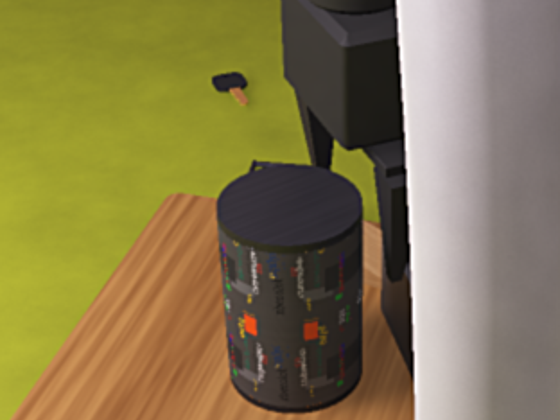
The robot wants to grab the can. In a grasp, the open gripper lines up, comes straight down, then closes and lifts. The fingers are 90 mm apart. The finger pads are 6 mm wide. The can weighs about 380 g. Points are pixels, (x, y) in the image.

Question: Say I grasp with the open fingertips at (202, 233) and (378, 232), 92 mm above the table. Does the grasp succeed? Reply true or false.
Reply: true
